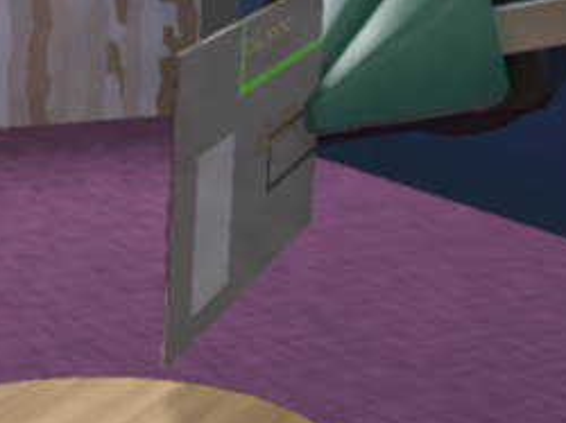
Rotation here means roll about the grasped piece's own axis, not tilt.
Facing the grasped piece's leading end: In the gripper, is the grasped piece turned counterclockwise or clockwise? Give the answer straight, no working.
Clockwise

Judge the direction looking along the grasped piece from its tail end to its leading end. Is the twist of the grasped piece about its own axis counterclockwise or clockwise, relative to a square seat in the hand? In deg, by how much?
Counterclockwise, 16 deg

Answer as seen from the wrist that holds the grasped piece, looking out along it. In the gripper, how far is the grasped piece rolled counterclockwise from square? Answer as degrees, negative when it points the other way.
16
